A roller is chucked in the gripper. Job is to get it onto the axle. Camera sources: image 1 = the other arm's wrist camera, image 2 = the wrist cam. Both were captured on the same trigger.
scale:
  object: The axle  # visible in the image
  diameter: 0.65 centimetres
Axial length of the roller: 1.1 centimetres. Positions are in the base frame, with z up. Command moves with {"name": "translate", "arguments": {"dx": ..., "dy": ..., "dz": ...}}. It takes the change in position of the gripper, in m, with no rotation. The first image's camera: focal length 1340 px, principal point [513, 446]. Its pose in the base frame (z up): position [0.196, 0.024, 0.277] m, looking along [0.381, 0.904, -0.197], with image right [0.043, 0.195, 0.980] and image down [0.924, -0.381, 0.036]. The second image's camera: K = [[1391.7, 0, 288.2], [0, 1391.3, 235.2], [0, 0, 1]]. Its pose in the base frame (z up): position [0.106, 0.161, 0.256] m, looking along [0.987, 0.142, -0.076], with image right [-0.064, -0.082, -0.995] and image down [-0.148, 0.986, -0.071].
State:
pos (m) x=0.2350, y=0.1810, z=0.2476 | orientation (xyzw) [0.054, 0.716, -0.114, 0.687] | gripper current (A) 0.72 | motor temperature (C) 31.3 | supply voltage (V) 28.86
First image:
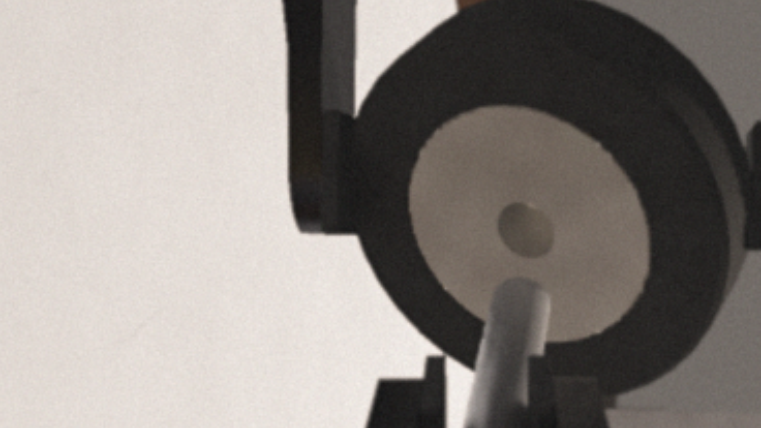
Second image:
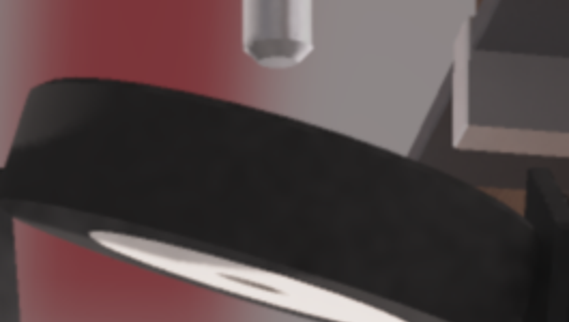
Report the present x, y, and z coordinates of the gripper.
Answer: x=0.2350, y=0.1810, z=0.2476
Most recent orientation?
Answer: [0.054, 0.716, -0.114, 0.687]
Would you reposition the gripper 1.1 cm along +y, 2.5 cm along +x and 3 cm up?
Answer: {"name": "translate", "arguments": {"dx": 0.0250, "dy": 0.0110, "dz": 0.0300}}
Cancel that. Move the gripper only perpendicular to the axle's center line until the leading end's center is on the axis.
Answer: {"name": "translate", "arguments": {"dx": 0.0019, "dy": 0.0006, "dz": 0.0006}}
